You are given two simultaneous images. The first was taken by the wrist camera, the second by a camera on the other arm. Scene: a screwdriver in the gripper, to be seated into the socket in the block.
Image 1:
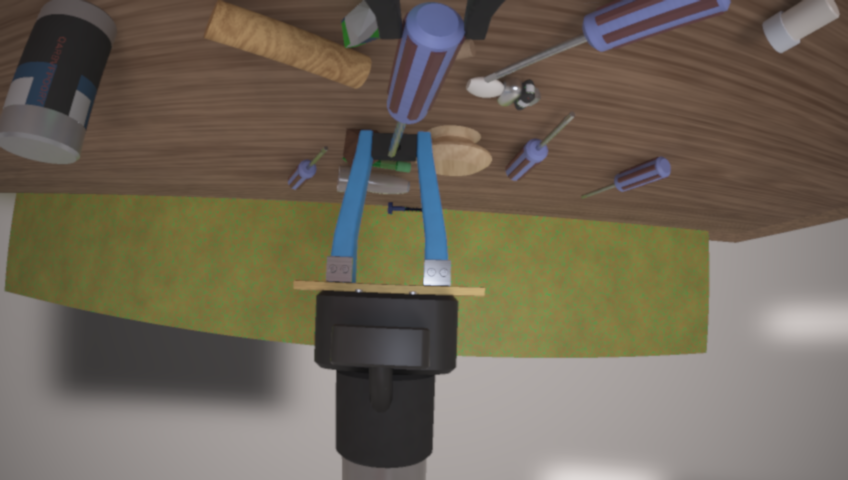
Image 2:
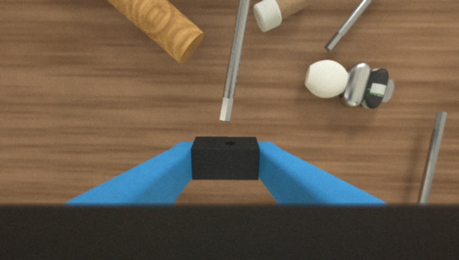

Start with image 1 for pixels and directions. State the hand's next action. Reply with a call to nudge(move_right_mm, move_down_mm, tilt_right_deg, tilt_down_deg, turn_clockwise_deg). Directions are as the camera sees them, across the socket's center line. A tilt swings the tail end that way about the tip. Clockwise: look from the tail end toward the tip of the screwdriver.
nudge(3.1, -7.4, -10, 6, 3)
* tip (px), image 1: [391, 153]
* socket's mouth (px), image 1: [397, 147]
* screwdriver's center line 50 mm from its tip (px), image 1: [400, 126]
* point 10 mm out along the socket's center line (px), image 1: [396, 144]
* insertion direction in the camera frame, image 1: [0.00, 0.00, 1.00]
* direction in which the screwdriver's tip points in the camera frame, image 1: [-0.17, 0.11, 0.98]
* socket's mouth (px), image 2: [230, 143]
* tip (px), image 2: [224, 120]
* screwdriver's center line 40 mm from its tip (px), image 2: [240, 24]
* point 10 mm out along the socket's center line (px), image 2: [230, 123]
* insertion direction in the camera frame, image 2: [0.00, 0.96, 0.29]
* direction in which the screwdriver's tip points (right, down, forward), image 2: [-0.17, 0.97, 0.18]
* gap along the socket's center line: 13 mm
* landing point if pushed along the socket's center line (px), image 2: [224, 148]
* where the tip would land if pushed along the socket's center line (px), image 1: [392, 157]
